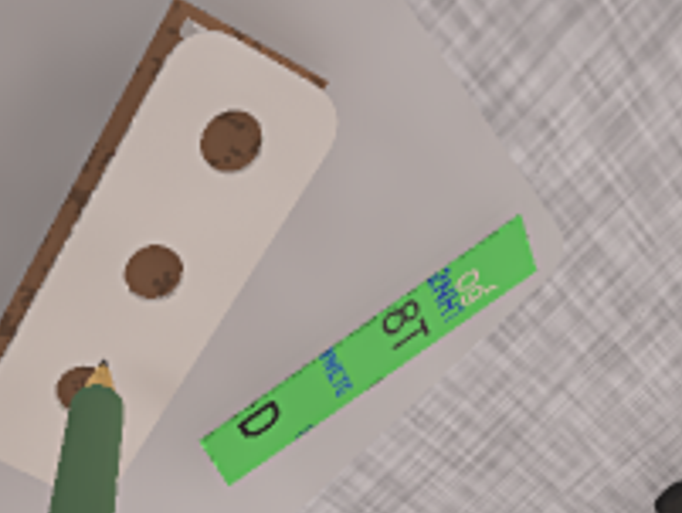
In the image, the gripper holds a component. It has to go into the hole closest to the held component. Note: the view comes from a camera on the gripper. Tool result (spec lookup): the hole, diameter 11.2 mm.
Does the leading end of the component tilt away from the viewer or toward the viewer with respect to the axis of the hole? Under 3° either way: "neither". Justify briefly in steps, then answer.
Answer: If it were straight, the component would be seen about 22° from end-on
It's seen about 22° from end-on
Its back end leans 22 - 22 = 0°
Answer: neither
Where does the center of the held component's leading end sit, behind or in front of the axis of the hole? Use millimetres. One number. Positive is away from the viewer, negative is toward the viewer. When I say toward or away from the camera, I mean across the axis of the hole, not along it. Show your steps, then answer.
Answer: Leading end at [104, 361], hole at [83, 392]
Gap along the axis ≈ 5.3 mm
Pushed straight in, it lands at [102, 351]
Its miss has a component of 38.7 px toward the viewer
Scale that way ≈ 4.78 px/mm
Offset = 38.7 / 4.78 = 8.1 mm
Answer: -8.1
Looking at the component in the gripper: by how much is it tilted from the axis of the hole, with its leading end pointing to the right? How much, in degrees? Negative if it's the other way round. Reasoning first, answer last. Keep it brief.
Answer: Leading end at [104, 361]
50 mm back along its center line: [86, 482]
If it were straight, that would be at [120, 485]
The difference has a component of 34.2 px to the left
At about 6.63 px/mm, that's 34.2 / 6.63 = 5.2 mm
Its back end leans asin(5.2 / 50) = 6° that way, so its leading end points to the right
Answer: 6
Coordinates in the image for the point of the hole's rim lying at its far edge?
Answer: [86, 418]
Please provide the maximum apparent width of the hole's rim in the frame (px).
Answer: 57 px
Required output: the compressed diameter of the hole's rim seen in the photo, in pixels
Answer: 52 px
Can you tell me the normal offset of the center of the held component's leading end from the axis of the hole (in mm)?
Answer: 9.3 mm
